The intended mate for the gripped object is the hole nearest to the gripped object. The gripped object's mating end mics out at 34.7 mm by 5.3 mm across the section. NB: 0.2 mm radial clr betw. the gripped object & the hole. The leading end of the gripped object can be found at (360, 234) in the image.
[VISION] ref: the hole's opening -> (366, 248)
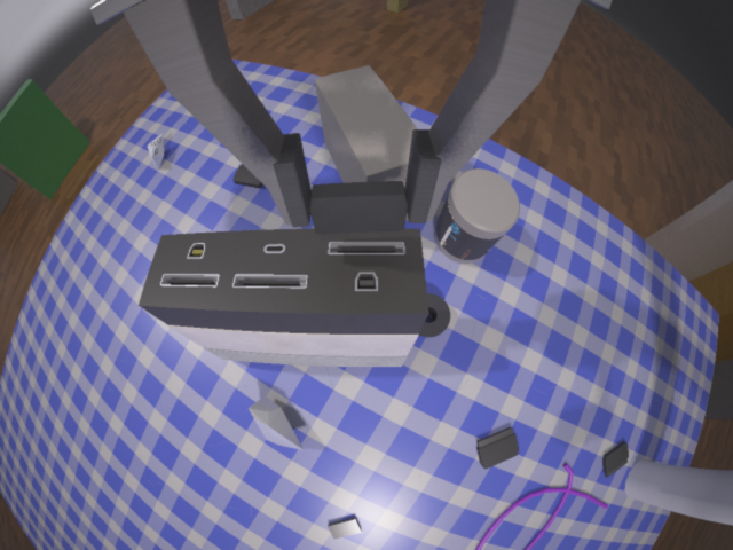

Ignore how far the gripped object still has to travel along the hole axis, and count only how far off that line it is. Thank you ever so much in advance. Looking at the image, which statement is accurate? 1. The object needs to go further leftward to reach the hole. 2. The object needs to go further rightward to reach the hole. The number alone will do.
2
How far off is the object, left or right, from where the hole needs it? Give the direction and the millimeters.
3 mm left
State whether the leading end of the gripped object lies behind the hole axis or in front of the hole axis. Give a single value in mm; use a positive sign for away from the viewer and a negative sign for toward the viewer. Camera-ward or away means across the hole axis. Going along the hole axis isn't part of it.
1
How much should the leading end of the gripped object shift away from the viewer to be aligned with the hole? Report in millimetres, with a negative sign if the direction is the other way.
-1
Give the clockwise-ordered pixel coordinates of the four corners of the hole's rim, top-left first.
(329, 243), (403, 243), (404, 253), (329, 253)
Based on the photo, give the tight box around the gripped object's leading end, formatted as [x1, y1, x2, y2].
[320, 228, 399, 240]
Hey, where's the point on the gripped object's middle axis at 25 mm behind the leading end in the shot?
(358, 195)
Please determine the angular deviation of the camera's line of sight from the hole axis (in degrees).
33 deg
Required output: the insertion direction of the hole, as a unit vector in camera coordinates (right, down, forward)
[0.02, 0.47, 0.88]
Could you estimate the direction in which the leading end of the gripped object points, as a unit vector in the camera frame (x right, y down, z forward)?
[0.03, 0.47, 0.88]
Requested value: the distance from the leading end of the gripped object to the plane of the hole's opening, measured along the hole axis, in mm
10 mm
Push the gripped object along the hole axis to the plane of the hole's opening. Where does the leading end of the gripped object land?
(360, 247)
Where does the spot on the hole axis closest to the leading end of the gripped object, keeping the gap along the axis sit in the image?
(366, 235)
